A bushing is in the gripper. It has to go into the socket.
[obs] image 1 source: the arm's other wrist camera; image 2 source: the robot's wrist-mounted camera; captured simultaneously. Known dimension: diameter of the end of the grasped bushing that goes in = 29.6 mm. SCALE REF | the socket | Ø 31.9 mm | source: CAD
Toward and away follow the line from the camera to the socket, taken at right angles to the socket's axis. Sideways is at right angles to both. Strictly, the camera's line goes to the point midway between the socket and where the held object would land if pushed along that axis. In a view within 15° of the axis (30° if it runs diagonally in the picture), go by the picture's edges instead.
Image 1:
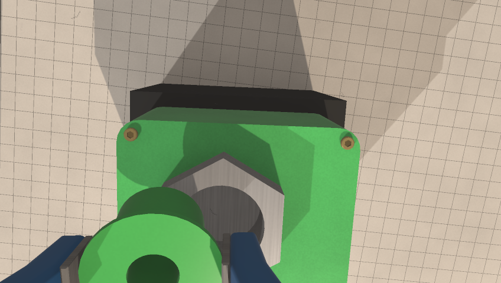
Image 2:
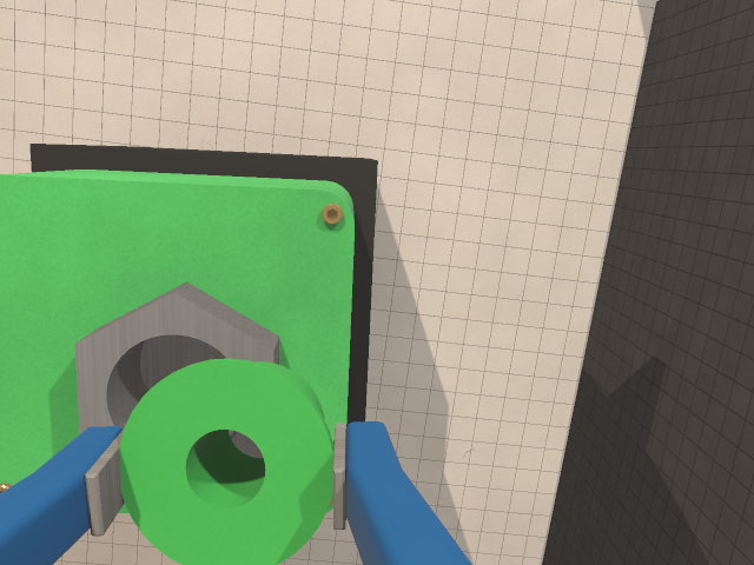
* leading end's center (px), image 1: (160, 225)
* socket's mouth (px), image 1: (220, 227)
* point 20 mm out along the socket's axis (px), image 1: (218, 252)
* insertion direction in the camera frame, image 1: [-0.04, -0.19, 0.98]
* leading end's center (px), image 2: (260, 426)
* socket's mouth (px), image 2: (176, 400)
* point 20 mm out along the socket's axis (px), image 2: (148, 439)
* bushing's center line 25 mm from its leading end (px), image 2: (228, 465)
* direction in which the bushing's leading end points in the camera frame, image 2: [0.04, -0.06, 1.00]
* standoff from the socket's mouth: 7 mm
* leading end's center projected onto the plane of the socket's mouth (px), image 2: (264, 414)
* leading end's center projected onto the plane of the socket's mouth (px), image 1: (164, 218)
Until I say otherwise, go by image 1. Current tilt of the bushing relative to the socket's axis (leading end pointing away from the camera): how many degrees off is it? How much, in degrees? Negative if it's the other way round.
-7
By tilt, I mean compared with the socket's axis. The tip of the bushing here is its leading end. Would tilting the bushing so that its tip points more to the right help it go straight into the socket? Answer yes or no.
yes
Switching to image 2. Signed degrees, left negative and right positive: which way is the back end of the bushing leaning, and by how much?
-8°
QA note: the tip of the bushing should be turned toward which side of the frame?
Left
